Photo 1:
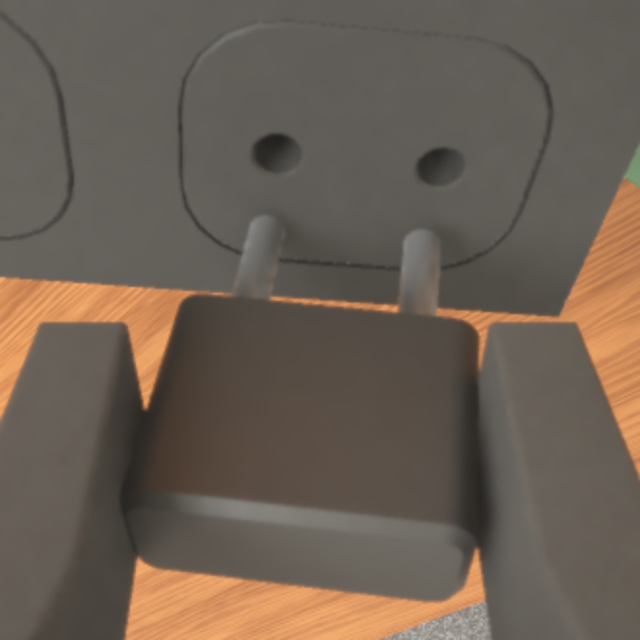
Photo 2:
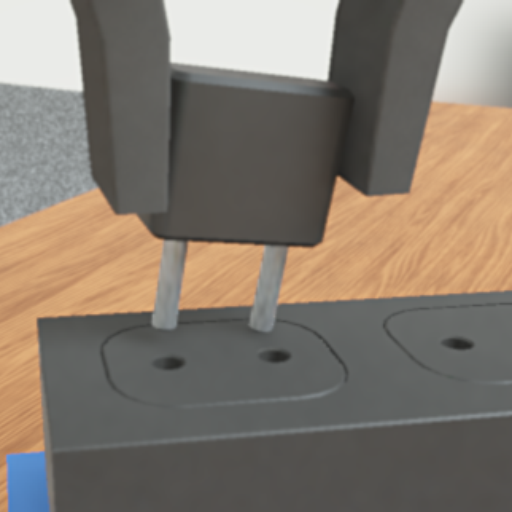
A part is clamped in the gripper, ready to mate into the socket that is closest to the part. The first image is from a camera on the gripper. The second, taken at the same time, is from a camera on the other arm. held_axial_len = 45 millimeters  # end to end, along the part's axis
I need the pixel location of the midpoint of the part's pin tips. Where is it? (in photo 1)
(344, 233)
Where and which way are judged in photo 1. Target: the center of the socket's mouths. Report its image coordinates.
(359, 162)
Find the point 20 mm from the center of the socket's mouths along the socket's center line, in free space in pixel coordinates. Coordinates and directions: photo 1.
(365, 287)
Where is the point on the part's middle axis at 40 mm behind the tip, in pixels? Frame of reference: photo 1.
(299, 514)
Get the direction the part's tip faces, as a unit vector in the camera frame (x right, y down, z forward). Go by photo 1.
[0.13, -0.76, 0.63]
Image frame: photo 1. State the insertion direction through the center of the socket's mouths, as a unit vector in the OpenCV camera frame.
[0.01, -0.78, 0.63]
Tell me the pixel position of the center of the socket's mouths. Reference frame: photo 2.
(221, 358)
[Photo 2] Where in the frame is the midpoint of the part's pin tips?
(212, 328)
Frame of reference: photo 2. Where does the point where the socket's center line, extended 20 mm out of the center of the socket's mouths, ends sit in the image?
(226, 248)
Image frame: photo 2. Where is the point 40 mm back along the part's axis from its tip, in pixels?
(251, 104)
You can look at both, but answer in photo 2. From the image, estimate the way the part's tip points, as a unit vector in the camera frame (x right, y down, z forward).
[-0.14, 0.89, 0.44]
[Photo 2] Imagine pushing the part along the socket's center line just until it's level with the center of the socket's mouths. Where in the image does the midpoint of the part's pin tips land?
(212, 336)
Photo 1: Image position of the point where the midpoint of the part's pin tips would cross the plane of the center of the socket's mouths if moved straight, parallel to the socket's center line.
(344, 225)
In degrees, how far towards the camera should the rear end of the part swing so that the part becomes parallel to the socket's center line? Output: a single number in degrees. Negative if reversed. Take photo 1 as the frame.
-1
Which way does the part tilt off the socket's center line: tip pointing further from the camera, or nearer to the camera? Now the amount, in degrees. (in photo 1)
further, 1°
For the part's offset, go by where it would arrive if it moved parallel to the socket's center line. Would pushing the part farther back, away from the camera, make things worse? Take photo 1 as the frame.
Yes
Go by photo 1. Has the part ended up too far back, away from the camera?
Yes
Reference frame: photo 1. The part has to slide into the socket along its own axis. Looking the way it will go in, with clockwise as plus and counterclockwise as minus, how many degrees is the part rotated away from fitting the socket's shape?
-5°
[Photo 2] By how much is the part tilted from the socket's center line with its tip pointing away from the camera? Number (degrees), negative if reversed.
-1
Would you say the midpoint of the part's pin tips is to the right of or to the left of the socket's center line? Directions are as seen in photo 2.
left
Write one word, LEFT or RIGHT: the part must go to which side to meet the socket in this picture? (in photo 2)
RIGHT
